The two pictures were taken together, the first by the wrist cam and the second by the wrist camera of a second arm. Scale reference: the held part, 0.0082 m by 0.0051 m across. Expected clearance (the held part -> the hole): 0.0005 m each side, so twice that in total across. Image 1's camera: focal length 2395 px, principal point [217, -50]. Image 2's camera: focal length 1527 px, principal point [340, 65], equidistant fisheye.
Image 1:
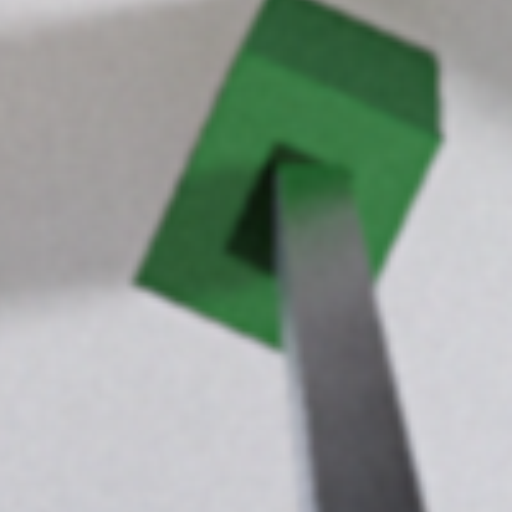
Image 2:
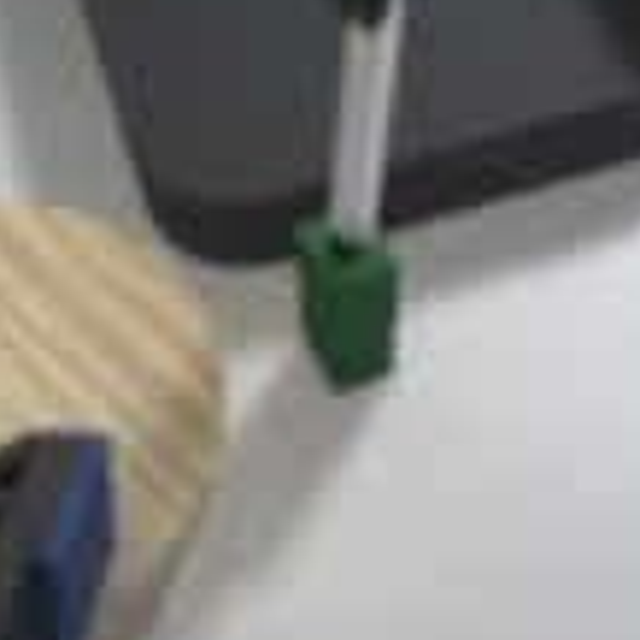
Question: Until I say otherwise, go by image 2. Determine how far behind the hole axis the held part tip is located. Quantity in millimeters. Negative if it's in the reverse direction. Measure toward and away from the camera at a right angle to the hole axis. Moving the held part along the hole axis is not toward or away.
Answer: 1.6

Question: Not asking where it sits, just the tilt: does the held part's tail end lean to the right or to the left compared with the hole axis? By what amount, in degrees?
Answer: right, 5°

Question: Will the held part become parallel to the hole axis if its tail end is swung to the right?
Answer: no

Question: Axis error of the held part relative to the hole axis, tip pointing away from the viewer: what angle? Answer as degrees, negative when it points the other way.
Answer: -2

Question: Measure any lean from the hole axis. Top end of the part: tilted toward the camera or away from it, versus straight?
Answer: Away

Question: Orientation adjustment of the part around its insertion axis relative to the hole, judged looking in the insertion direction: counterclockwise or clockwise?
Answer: clockwise

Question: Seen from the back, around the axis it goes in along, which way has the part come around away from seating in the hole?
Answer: Counterclockwise
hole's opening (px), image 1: [285, 214]
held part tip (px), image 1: [310, 218]
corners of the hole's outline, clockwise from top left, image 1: [273, 142], [348, 176], [297, 287], [223, 252]
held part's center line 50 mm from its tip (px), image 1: [347, 451]
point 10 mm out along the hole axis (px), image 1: [278, 244]
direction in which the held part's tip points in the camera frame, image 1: [0.00, -0.14, 0.99]
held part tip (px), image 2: [351, 234]
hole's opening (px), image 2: [346, 245]
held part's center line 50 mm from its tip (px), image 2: [368, 77]
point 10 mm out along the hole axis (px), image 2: [345, 218]
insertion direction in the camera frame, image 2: [0.02, 0.68, 0.73]
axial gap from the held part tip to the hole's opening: 2.0 mm
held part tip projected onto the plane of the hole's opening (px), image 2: [351, 239]
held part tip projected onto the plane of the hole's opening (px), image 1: [311, 212]

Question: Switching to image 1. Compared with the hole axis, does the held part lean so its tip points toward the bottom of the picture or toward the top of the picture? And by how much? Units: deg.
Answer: up, 2°
